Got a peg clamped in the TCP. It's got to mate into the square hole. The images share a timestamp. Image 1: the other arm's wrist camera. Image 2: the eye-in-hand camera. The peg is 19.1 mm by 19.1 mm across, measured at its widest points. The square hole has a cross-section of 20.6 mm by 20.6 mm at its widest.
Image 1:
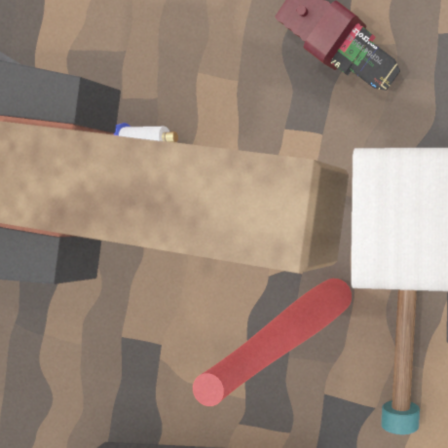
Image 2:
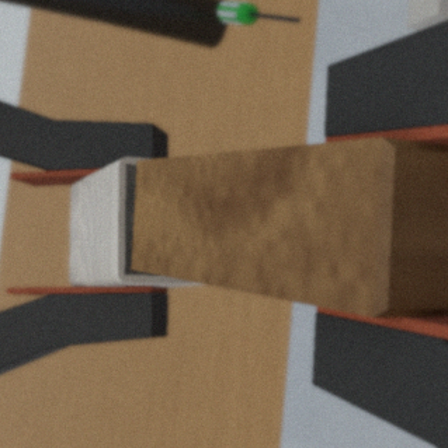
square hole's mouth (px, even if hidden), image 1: (366, 218)
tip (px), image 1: (329, 217)
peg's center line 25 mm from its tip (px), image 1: (205, 199)
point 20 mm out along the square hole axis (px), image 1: (262, 216)
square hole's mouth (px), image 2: (177, 221)
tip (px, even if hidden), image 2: (181, 217)
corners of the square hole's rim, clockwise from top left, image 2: (125, 163), (226, 171), (226, 276), (124, 275)
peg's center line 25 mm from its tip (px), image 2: (250, 220)
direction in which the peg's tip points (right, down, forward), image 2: [-0.49, -0.01, 0.87]
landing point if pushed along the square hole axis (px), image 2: (168, 220)
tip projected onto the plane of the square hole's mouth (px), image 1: (364, 218)
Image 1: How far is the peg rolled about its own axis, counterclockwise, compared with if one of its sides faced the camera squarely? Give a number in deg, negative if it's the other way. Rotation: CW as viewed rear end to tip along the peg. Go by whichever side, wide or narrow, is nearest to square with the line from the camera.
-2
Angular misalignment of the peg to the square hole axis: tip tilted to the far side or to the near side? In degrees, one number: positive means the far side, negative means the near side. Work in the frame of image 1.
-3
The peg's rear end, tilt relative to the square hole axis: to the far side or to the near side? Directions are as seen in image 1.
far side
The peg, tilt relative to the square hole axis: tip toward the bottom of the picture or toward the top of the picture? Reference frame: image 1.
down
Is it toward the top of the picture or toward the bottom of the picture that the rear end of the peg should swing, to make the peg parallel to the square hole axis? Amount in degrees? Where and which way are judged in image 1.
7° down
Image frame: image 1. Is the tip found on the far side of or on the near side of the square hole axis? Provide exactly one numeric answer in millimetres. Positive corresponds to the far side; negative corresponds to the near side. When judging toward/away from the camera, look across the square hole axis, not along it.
-2
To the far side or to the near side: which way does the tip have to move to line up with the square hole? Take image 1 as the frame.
far side
